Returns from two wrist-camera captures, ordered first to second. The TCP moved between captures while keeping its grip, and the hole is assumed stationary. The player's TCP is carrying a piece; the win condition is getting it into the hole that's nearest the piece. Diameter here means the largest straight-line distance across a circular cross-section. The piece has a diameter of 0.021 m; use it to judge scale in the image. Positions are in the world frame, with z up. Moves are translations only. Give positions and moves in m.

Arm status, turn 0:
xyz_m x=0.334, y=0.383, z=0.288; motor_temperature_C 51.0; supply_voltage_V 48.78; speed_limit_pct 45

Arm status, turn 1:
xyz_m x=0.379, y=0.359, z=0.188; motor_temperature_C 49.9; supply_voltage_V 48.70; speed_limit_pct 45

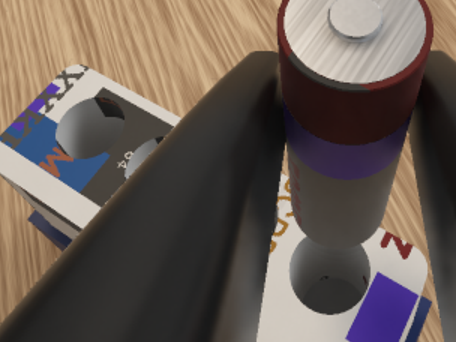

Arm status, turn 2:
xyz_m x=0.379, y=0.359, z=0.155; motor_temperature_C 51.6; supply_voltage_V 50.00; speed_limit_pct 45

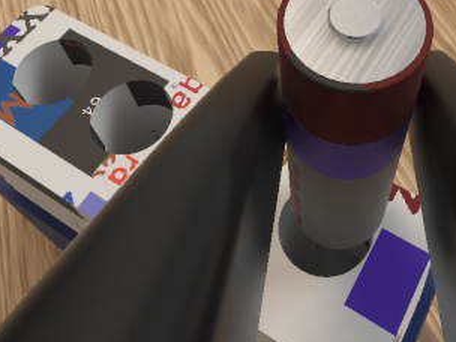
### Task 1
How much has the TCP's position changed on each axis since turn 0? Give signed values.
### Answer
x=0.045, y=-0.024, z=-0.133
